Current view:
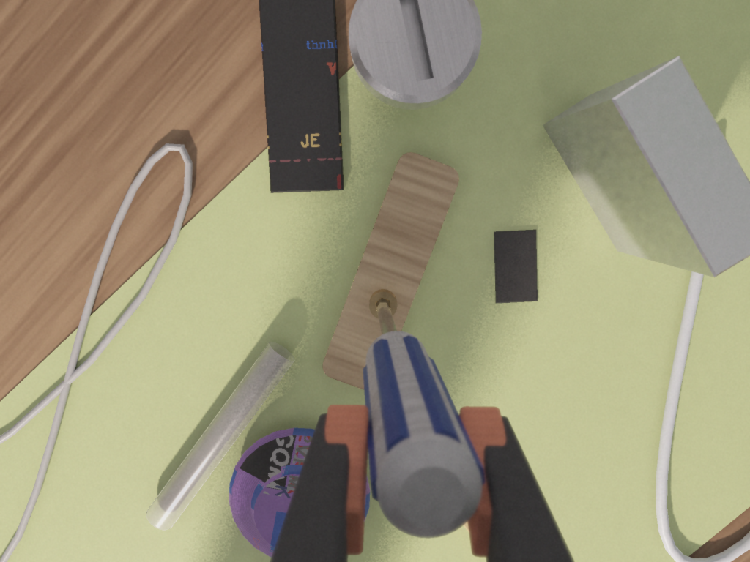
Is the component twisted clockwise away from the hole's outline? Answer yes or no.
No

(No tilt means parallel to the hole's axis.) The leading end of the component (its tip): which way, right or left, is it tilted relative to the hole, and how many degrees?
Left, 3°

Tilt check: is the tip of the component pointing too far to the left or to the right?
left

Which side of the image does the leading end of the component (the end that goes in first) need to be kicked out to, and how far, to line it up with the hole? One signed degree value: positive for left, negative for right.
-3°
